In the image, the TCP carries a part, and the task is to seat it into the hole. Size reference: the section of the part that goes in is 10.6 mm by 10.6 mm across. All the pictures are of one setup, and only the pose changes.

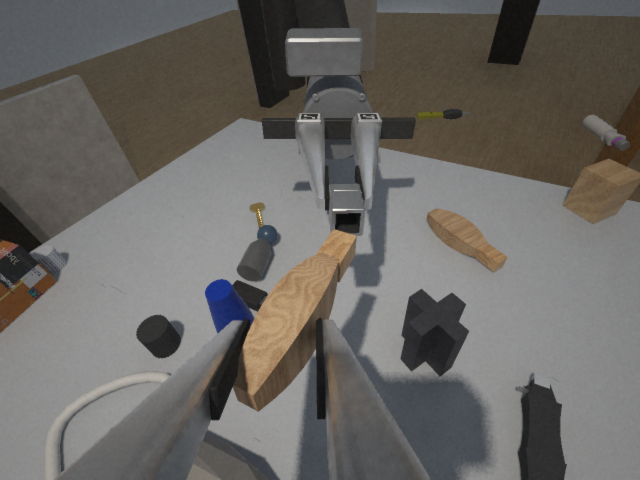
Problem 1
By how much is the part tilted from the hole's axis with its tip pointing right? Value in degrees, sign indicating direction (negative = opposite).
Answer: 26

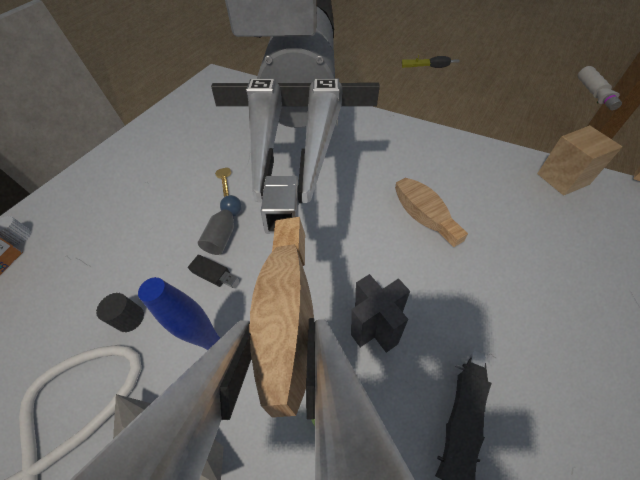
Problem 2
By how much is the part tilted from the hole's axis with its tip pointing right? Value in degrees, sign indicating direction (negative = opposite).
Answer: 0

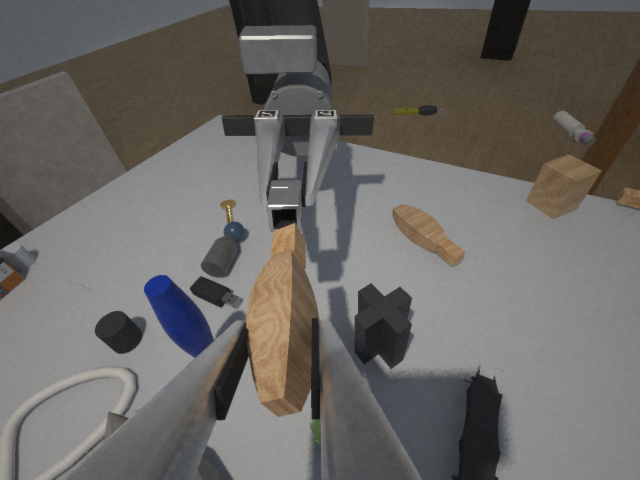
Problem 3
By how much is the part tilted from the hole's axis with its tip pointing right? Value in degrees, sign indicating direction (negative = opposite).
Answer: -1

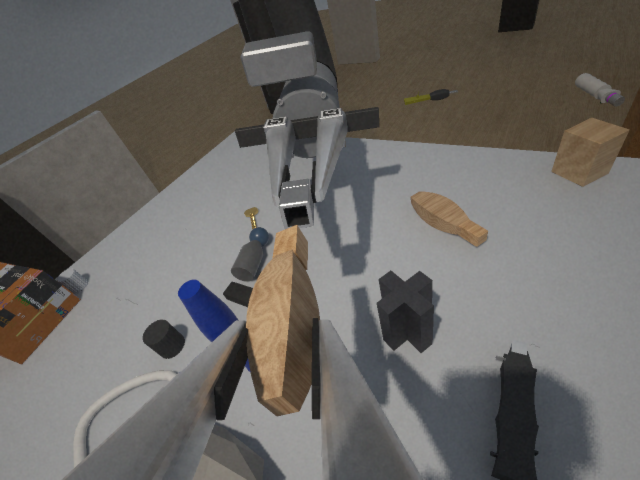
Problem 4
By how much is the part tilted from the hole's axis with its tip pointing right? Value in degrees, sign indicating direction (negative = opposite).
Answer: 0
